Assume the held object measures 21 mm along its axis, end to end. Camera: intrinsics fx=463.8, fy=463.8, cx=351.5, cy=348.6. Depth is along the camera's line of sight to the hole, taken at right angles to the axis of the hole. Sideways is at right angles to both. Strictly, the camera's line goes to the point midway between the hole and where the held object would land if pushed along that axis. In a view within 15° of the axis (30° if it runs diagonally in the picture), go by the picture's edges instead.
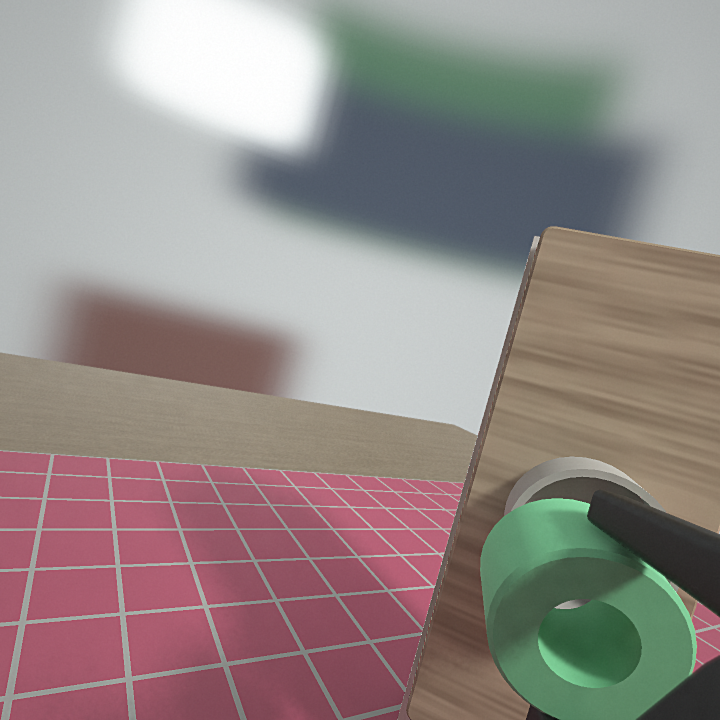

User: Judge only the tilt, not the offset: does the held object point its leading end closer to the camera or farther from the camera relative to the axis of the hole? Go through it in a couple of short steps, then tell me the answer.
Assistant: If it were straight, the held object would be seen about 23° from end-on
It's seen about 33° from end-on
Its back end leans 33 - 23 = 10° farther from the camera, so its leading end points closer to the camera
=> closer

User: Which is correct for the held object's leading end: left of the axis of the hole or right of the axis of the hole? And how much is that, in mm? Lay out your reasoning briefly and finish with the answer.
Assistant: Leading end at (561,573), hole at (589,550)
Gap along the axis ≈ 11.0 mm
Pushed straight in, it lands at (554,553)
Its miss has a component of 33.7 px left
Scale that way ≈ 4.44 px/mm
Offset = 33.7 / 4.44 = 7.6 mm
=> 7.6 mm left

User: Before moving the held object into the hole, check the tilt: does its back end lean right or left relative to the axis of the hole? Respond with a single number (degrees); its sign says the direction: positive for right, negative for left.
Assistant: 2

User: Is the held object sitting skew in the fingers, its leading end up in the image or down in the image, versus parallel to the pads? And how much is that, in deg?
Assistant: 9° up
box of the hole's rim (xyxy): [513, 476, 673, 625]
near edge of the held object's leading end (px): (532,501)
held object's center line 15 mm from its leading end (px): (579,621)
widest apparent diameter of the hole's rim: 167 px
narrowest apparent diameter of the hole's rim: 142 px
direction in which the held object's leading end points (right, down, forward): [0.21, -0.12, 0.97]
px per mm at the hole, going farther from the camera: 4.6
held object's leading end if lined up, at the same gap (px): (599,570)
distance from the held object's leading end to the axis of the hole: 7.7 mm
